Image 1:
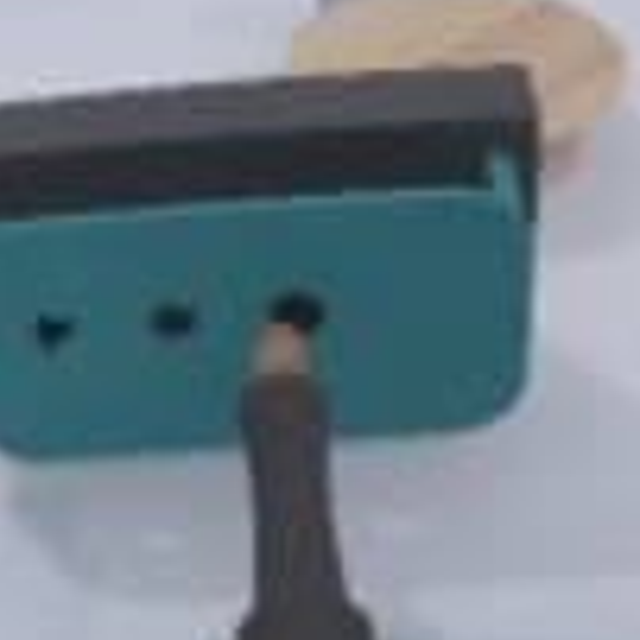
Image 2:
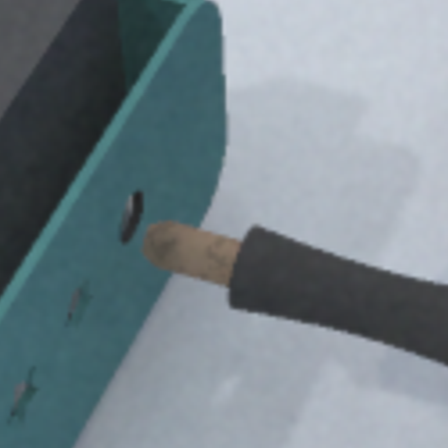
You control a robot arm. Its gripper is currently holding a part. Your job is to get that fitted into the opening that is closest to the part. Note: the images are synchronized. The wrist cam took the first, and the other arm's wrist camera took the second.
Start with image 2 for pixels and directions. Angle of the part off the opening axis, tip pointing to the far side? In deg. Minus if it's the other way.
-1
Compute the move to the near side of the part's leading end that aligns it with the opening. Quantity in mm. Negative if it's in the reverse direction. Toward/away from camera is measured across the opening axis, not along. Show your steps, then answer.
Image 2: tip at [148, 239], opening at [131, 217]
Image 1: tip at [276, 335], opening at [296, 315]
Let g be the gap along the axis, d the offset away from image 2's camera, and s the offset downward in image 2
s ≈ 2.3 mm
In image 2 it looks 3.2 mm out along the axis: 0.95 g + 0.32 d = 3.2
In image 1 it looks -2.9 mm across the axis (right is positive): 0.62 d - 0.79 s = -2.9
Solving: g = 4.0 mm, d = -1.7 mm
Final answer: -1.7
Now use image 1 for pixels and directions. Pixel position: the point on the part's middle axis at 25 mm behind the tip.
[288, 465]
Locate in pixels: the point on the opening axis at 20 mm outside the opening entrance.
[302, 414]
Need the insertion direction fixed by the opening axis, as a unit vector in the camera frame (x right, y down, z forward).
[-0.03, -0.76, 0.64]
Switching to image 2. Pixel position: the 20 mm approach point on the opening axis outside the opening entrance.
[263, 257]
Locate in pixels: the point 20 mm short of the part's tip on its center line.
[283, 278]
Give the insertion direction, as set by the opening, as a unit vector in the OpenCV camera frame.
[-0.92, -0.30, 0.24]
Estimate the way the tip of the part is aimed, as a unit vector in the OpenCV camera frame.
[-0.93, -0.28, 0.22]
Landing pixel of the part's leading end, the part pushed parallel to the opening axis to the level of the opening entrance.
[123, 231]
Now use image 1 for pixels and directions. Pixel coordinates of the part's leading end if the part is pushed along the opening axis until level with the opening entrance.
[276, 316]
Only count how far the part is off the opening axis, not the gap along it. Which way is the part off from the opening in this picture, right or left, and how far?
Left, 2.9 mm
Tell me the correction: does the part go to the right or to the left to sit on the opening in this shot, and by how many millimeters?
To the right, 2.9 millimeters
